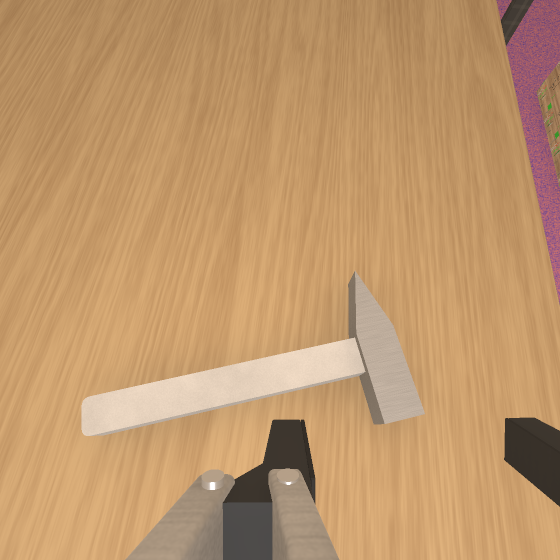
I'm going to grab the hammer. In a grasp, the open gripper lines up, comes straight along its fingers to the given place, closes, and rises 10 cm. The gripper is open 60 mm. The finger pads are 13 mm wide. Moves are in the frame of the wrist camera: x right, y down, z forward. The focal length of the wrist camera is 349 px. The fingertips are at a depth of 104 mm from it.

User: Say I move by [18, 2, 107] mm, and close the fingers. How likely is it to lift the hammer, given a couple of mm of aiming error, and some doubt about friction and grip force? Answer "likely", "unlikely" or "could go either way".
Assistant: could go either way
